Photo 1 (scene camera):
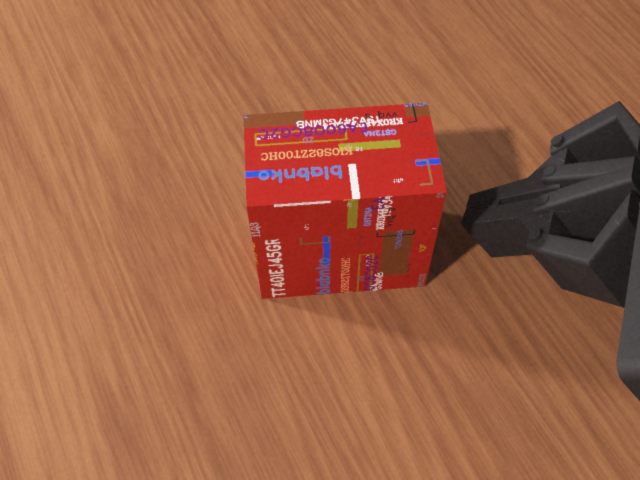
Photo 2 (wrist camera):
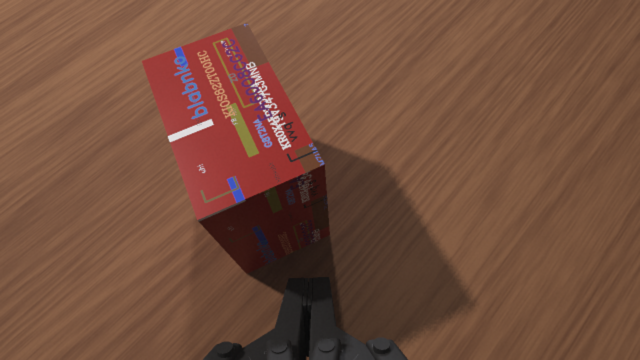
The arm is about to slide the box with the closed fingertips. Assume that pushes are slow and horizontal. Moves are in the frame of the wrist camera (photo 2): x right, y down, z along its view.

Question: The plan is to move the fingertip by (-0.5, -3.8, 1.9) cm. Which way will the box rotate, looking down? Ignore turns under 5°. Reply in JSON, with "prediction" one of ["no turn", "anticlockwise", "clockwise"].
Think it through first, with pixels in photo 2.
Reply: The push goes from (310, 303) to (298, 198).
In photo 2, it goes mostly up.
The center of mass is at (246, 158). Projected to the push's height, it's at (256, 181).
The push's line passes right of the center of mass.
Pushing up, right of the center of mass, turns it counterclockwise.
Answer: {"prediction": "anticlockwise"}
